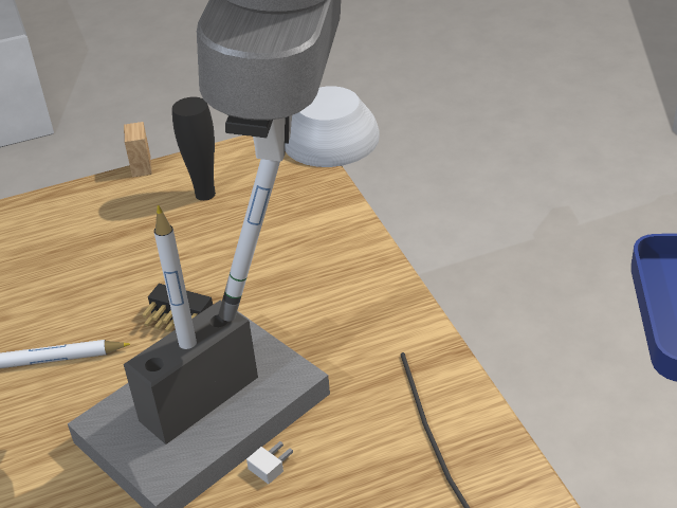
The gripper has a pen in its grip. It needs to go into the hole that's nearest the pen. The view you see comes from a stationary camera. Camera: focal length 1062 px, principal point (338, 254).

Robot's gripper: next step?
Tilt the pen's top 19° to the left, pivoting on its leading end. Move the pen 5 mm to the left and 2 mm further from the camera. Then slide it straight in.
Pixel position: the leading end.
(226, 316)
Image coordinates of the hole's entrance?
(219, 320)
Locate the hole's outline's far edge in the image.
(218, 314)
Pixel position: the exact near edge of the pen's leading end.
(227, 321)
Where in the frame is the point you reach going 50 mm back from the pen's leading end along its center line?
(245, 248)
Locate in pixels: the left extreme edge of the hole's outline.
(210, 322)
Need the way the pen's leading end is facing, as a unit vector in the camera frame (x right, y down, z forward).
[-0.27, 0.77, 0.57]
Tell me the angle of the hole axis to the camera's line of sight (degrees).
47°
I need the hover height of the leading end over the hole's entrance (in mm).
4 mm
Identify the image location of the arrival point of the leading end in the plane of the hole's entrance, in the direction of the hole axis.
(227, 321)
